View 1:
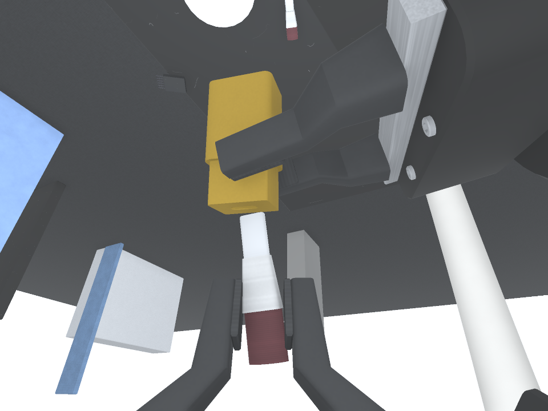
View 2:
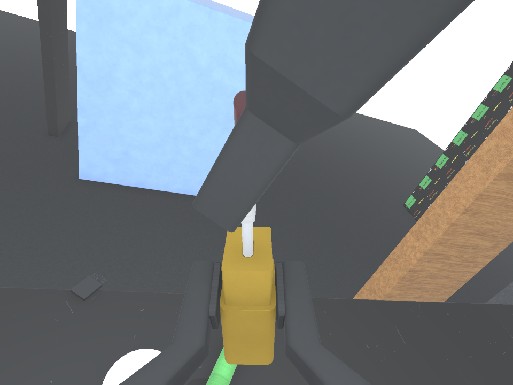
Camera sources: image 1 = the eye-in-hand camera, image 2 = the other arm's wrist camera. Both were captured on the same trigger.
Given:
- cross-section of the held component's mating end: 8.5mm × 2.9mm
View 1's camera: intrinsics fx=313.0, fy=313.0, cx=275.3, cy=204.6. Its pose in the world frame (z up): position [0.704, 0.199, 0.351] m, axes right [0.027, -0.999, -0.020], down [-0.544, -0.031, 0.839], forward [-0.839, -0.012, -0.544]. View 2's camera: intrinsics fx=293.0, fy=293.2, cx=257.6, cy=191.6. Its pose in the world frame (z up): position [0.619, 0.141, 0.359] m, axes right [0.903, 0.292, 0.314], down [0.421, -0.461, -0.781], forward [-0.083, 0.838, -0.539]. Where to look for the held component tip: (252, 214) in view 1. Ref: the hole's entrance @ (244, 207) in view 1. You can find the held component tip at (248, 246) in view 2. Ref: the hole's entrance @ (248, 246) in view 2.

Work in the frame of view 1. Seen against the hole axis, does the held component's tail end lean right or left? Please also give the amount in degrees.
Right, 7°
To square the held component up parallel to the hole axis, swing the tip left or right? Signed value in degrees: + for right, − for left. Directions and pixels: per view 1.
7
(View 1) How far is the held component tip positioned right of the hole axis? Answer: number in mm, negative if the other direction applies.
2.5
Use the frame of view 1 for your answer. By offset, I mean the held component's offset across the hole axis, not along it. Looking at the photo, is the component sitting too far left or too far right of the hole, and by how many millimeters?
Too far right, 2.5 mm
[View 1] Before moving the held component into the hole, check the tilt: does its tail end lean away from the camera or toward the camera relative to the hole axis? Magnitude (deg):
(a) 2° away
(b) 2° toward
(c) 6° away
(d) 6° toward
b
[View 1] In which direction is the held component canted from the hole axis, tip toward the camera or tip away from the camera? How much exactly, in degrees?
Away, 2°
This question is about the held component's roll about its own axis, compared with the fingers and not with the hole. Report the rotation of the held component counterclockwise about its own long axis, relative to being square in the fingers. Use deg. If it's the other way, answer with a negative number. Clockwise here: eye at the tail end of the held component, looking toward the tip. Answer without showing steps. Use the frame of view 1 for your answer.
17
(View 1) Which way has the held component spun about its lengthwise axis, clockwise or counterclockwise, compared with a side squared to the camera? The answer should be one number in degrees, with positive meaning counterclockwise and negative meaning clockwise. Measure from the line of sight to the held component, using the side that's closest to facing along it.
19
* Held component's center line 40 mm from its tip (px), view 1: (266, 347)
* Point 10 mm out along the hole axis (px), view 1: (243, 237)
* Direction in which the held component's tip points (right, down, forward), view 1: [-0.13, -0.95, 0.28]
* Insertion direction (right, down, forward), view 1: [-0.01, -0.97, 0.25]
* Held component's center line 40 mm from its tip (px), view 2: (244, 119)
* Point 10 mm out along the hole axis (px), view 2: (247, 220)
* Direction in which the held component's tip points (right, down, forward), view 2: [0.00, 0.79, 0.62]
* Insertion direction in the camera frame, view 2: [0.00, 0.86, 0.51]
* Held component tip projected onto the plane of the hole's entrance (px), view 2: (248, 252)
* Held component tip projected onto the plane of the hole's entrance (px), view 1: (252, 207)
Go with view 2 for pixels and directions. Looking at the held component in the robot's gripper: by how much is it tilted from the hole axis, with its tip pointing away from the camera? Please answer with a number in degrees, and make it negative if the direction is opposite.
7
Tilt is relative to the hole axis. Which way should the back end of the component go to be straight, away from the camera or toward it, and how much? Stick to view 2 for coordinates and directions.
Away from the camera, 7 degrees.
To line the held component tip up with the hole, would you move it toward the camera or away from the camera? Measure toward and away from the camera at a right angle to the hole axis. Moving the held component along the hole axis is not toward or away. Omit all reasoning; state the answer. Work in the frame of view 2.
Away
